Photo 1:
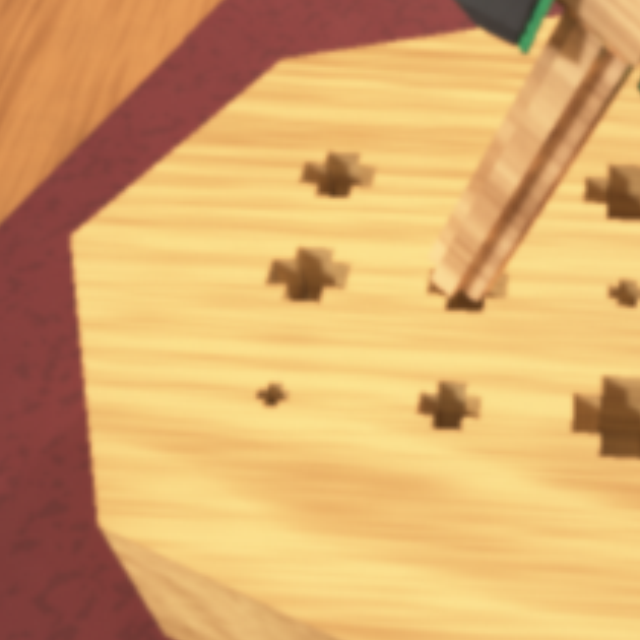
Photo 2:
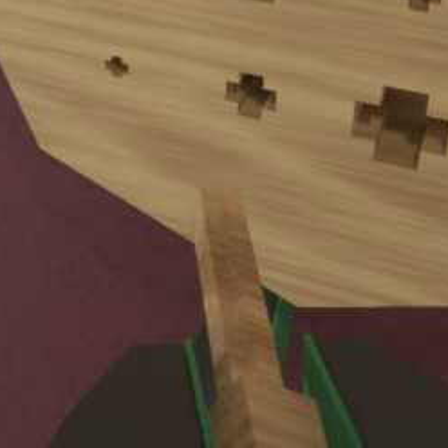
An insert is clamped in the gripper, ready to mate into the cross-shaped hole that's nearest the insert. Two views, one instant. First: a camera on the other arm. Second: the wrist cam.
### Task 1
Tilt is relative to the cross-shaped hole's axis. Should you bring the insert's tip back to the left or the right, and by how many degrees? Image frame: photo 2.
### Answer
The right, 24.0°

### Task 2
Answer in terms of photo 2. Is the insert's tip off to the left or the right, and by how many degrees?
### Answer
The left, 24.0°

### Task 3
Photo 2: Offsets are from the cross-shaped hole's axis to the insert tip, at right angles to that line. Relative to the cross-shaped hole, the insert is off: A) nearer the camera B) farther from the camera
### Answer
B

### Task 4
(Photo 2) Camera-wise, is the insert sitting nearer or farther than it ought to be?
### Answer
farther

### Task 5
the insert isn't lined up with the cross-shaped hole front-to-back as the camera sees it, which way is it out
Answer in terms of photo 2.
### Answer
back, away from the camera

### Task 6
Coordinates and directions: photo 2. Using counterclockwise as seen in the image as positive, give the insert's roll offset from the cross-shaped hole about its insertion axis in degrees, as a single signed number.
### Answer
-30.4

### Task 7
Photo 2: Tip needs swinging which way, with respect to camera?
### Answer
Toward the camera.

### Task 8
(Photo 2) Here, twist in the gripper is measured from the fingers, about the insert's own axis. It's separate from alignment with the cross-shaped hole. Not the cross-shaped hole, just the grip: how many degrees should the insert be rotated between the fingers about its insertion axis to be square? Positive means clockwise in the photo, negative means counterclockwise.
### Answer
-30.4°

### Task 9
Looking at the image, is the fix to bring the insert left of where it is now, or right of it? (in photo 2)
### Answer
The fix is to bring it left.

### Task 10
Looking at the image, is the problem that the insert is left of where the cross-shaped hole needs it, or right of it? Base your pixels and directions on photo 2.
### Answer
It's right of it.
